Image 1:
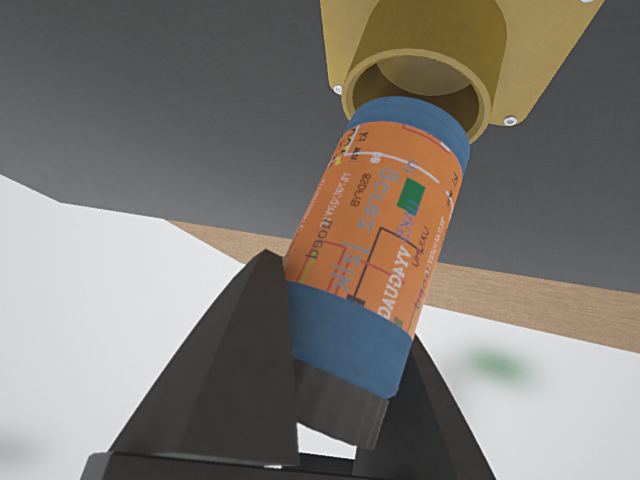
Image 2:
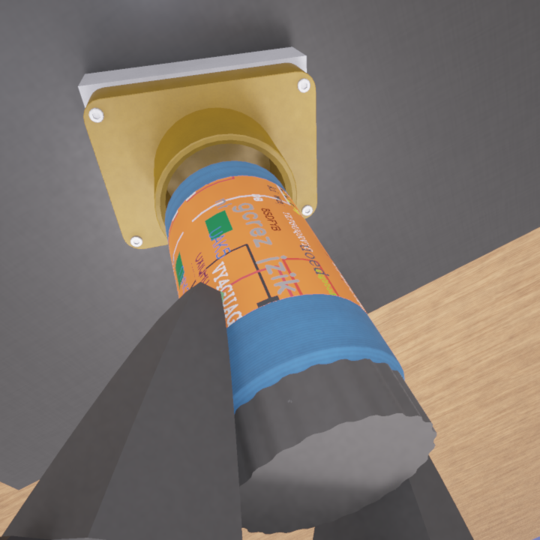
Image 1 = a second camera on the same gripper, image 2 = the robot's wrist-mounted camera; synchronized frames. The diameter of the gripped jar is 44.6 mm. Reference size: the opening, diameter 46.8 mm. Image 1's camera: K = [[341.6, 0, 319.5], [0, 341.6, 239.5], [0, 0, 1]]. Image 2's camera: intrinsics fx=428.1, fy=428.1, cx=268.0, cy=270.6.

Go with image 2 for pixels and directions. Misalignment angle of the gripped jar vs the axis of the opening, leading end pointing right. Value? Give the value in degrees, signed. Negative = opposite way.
-3.3
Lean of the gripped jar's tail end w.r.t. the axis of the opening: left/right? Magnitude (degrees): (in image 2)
Right, 3.3 degrees
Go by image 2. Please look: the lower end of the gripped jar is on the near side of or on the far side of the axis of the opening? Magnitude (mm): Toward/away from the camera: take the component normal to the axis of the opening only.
Near side, 1.8 mm
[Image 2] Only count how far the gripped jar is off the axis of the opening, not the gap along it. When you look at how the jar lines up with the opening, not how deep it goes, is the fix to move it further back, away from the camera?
Yes
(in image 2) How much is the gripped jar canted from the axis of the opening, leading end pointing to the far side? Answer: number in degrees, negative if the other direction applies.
-4.3
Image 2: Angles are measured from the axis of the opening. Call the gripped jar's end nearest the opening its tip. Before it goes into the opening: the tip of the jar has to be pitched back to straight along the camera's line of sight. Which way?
Away from the lens
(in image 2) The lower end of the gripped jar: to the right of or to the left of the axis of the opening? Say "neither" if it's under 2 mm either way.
neither
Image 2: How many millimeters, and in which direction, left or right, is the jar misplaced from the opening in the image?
1.4 mm, left
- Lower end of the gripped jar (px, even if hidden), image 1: [406, 141]
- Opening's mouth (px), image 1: [410, 113]
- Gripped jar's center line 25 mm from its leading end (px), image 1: [385, 197]
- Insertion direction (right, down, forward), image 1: [0.32, -0.90, 0.29]
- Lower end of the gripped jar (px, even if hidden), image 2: [227, 216]
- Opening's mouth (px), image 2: [228, 205]
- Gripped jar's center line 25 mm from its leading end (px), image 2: [244, 258]
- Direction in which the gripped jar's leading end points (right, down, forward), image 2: [-0.29, -0.62, 0.73]
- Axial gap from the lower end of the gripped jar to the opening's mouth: 11.4 mm
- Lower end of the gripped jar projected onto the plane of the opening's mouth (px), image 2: [223, 202]
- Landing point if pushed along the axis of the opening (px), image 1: [414, 116]
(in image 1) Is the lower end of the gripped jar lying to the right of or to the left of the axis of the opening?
Right
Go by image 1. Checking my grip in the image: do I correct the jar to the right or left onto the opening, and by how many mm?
Left, 1.7 mm
